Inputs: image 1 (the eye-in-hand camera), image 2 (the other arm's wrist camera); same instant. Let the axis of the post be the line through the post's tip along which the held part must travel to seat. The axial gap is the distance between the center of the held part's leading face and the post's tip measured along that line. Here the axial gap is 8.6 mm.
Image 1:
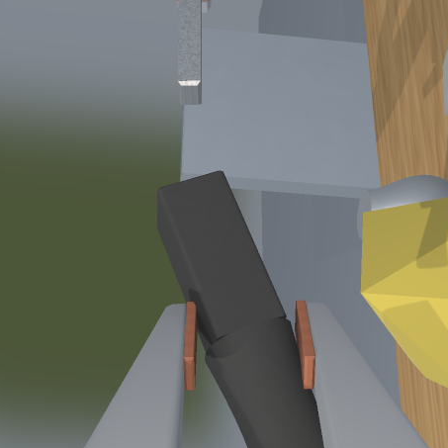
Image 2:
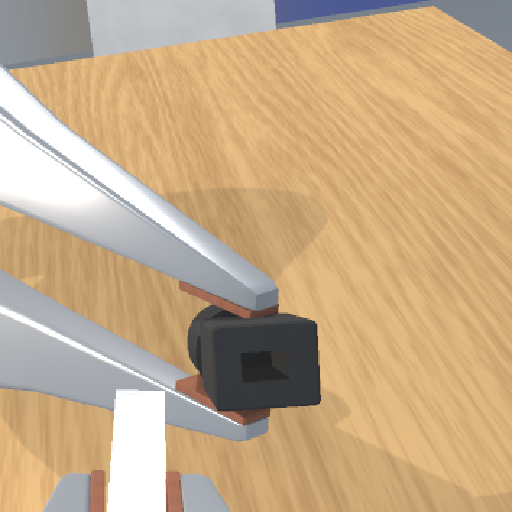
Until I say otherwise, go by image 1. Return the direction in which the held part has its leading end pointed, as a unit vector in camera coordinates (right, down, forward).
[-0.35, -0.86, 0.37]
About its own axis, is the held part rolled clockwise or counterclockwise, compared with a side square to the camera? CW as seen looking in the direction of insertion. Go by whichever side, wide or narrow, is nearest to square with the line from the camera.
Clockwise
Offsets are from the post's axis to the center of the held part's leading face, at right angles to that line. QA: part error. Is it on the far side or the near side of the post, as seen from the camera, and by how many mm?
Far side, 15.1 mm
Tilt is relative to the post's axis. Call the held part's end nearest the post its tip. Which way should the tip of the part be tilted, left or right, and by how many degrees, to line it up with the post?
Right, 20 degrees
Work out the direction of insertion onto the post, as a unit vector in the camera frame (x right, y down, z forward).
[0.00, -0.93, 0.37]
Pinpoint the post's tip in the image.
(189, 95)
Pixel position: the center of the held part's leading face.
(188, 199)
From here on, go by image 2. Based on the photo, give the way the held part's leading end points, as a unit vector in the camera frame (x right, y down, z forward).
[-0.03, 0.12, -0.99]
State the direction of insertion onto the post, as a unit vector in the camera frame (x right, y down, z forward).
[-0.05, 0.45, -0.89]
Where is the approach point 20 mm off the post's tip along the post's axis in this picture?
(142, 332)
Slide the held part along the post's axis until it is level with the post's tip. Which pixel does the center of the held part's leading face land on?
(272, 397)
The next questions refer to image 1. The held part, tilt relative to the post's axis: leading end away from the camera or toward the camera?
Away
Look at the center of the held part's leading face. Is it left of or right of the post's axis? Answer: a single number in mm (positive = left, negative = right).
+0.1
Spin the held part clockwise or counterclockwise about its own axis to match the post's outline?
Counterclockwise
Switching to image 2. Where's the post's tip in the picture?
(140, 400)
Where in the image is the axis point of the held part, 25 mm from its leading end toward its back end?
(246, 352)
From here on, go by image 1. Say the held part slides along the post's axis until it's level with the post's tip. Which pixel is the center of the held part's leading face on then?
(188, 151)
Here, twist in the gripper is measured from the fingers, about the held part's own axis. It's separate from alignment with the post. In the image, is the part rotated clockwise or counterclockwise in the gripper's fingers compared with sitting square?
clockwise
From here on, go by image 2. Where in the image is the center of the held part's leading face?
(266, 366)
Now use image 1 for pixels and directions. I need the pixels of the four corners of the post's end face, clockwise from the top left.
(181, 85), (197, 85), (198, 104), (182, 104)
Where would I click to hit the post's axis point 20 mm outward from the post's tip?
(189, 222)
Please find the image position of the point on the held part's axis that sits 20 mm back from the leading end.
(235, 313)
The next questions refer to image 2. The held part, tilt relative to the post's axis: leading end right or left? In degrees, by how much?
3 deg right
